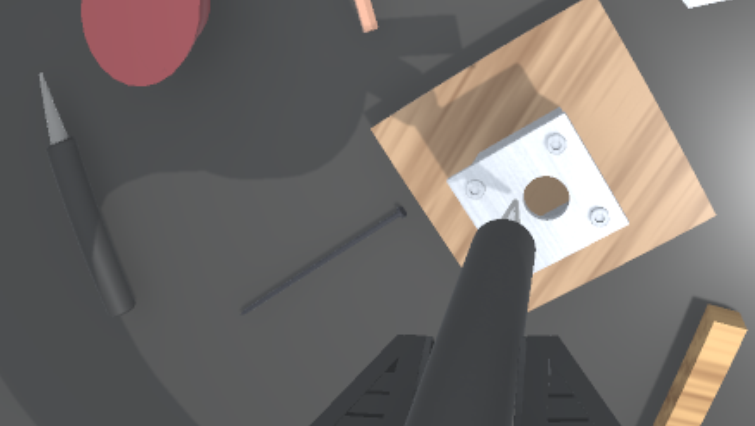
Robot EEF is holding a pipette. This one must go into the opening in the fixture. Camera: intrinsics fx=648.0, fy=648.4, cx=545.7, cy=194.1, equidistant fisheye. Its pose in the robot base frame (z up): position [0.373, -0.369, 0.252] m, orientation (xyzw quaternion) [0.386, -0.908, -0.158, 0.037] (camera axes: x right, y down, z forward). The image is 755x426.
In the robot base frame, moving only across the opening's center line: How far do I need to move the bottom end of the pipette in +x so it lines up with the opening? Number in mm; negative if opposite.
-5.4
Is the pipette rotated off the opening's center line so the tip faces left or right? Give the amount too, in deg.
left, 0.9 degrees
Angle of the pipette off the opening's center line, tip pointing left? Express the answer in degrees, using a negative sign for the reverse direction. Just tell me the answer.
0.9
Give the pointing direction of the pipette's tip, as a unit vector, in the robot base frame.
[0.02, 0.00, -1.00]
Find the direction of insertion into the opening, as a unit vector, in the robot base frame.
[0.00, 0.00, -1.00]
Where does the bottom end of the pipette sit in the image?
(515, 202)
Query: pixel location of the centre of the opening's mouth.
(546, 198)
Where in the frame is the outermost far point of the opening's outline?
(541, 219)
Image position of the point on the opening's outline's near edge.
(551, 176)
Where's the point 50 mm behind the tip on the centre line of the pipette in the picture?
(490, 299)
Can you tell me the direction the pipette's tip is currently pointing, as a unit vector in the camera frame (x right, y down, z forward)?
[0.04, -0.33, 0.94]
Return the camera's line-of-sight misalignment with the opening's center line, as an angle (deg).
19.0 degrees
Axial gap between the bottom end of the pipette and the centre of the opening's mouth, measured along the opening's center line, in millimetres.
4.5 mm
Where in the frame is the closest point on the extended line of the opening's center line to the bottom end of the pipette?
(545, 204)
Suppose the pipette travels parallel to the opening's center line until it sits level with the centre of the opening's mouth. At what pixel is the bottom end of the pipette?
(517, 196)
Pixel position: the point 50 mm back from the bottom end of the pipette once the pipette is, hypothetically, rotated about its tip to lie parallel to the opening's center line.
(486, 296)
